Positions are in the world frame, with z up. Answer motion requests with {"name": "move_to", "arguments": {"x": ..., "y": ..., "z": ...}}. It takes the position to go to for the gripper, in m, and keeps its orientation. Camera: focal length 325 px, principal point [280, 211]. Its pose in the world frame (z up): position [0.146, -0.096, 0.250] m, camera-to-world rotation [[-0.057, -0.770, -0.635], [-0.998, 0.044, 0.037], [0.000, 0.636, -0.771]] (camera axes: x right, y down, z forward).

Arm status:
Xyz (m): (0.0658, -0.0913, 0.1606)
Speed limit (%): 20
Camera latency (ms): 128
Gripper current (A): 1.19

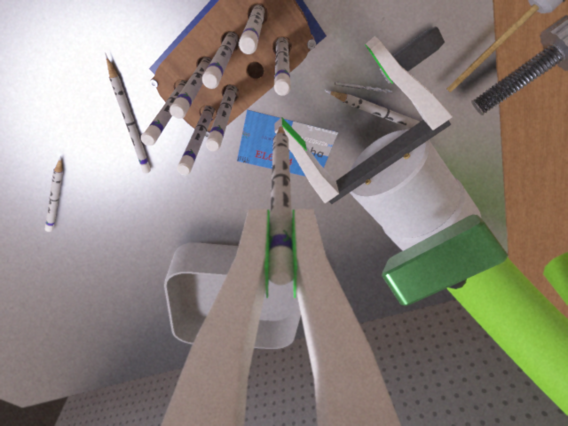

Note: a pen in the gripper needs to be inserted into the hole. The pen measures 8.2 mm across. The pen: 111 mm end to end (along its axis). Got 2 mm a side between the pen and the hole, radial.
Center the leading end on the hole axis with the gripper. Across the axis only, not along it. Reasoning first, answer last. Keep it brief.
Now at (0.0658, -0.0913, 0.1606)
Move by (0.0103, 0.0180, 0.0000)
x: 0.0658 + 0.0103 = 0.0761
y: -0.0913 + 0.0180 = -0.0733
z: 0.1606 + 0.0000 = 0.1606
So: {"name": "move_to", "arguments": {"x": 0.0761, "y": -0.0733, "z": 0.1606}}
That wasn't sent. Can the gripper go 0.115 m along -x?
{"name": "move_to", "arguments": {"x": -0.0492, "y": -0.0913, "z": 0.1606}}
